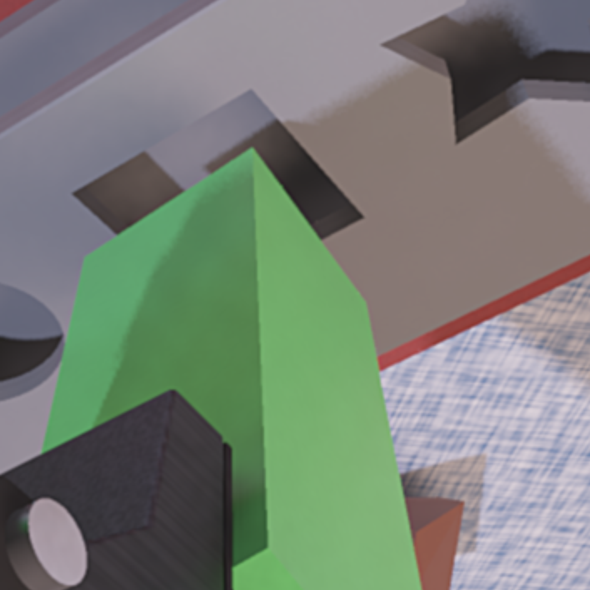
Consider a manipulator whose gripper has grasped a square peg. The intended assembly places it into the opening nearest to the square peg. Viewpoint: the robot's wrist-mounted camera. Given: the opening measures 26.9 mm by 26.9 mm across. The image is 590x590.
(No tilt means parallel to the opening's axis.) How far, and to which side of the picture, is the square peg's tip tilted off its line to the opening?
3° to the right

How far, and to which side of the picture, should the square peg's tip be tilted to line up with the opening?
3° to the left

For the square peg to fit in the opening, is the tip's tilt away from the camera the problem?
Yes

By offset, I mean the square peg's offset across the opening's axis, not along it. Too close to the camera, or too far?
Too close.

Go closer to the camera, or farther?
Farther.

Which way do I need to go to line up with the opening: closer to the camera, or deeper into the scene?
Deeper into the scene.
